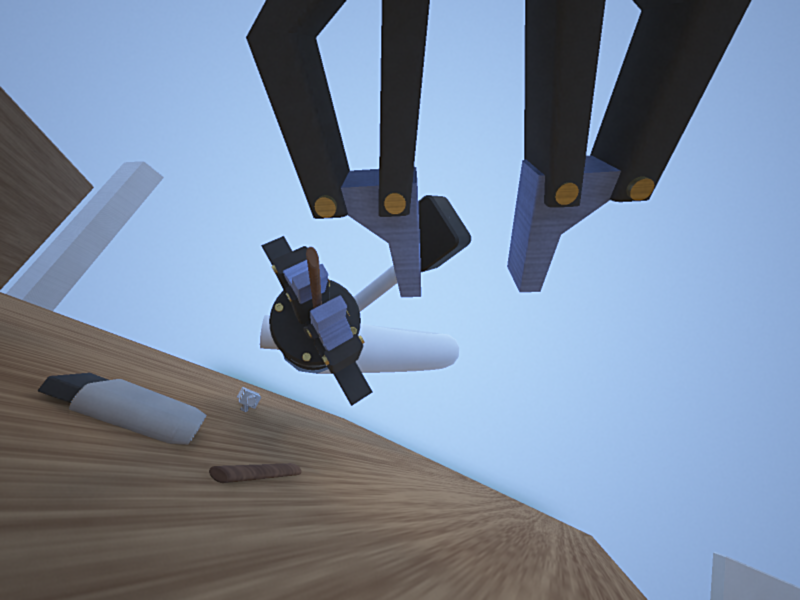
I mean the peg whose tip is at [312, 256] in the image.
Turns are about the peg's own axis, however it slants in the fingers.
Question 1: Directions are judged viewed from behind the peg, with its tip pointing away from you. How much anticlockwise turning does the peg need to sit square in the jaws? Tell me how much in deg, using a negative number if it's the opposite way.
-17
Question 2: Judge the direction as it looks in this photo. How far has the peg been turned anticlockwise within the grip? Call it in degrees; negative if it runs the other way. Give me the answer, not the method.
-17
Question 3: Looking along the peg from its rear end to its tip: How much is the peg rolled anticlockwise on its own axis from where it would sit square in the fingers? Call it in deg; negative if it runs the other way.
17
